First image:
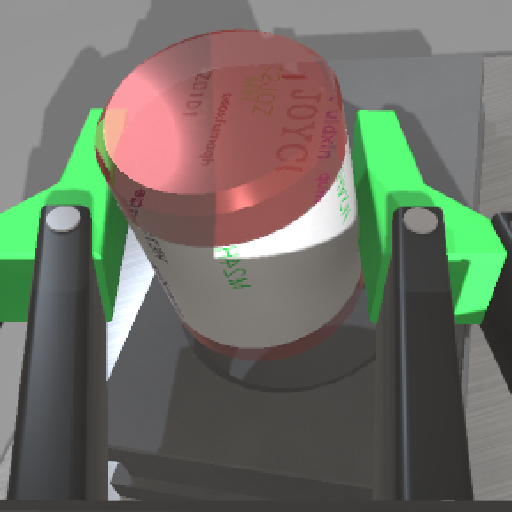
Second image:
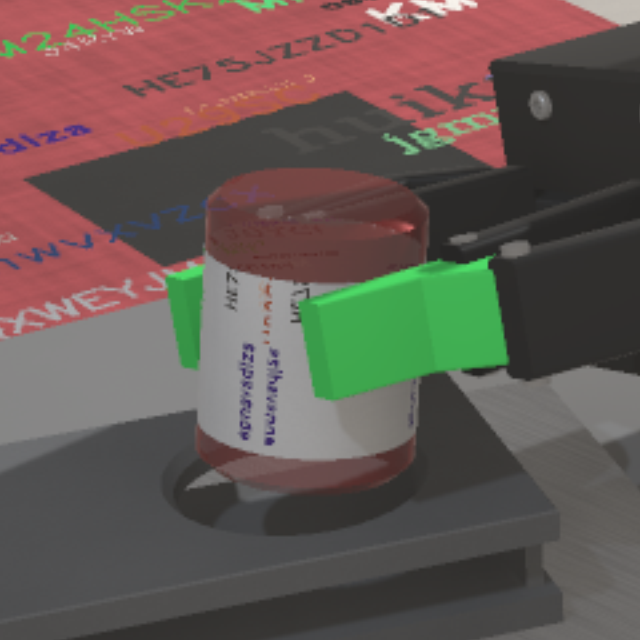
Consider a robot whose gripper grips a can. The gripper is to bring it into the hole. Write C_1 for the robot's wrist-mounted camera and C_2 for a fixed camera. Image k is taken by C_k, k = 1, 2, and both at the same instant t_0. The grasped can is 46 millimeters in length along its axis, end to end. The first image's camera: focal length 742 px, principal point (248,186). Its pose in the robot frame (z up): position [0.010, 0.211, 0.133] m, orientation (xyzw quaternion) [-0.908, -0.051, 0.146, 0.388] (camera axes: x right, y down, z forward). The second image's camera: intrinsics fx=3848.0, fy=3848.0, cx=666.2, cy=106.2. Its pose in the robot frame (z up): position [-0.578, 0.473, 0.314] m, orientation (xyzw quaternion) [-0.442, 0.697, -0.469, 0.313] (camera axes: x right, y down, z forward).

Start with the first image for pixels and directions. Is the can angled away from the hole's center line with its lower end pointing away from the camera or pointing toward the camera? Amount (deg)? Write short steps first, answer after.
Lower end at (268,276)
30 mm back along its center line: (235,175)
If it were straight, that would be at (230,157)
The difference has a component of 17.3 px toward the camera
At about 3.97 px/mm, that's 17.3 / 3.97 = 4.4 mm
Its top leans asin(4.4 / 30) = 8° that way, so its lower end points away from the camera
Answer: 8 degrees away
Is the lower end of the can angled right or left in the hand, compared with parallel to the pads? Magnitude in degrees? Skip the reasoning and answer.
12 degrees right
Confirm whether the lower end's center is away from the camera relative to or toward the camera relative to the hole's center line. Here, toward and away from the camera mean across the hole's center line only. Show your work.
The first image: lower end at (268,276), hole at (293,288)
The second image: lower end at (304,460), hole at (294,473)
Let g be the gap along the axis, d the offset away from the first image's camera, and s the offset to the right in the first image
s ≈ -3.9 mm
In the first image it looks 3.4 mm out along the axis: 0.65 g + 0.76 d + 0.02 s = 3.4
In the second image it looks 2.1 mm out along the axis: 0.9 g - 0.29 d + 0.34 s = 2.1
Solving: g = 4.1 mm, d = 1.0 mm
Answer: Away
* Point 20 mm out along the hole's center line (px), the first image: (272,215)
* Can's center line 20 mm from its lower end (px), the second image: (310,345)
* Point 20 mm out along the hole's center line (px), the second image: (287,365)
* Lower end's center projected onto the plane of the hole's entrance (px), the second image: (306,482)
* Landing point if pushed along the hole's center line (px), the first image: (273,290)
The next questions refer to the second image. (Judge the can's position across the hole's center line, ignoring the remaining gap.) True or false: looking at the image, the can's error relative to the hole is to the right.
True
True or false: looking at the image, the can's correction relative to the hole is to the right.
False
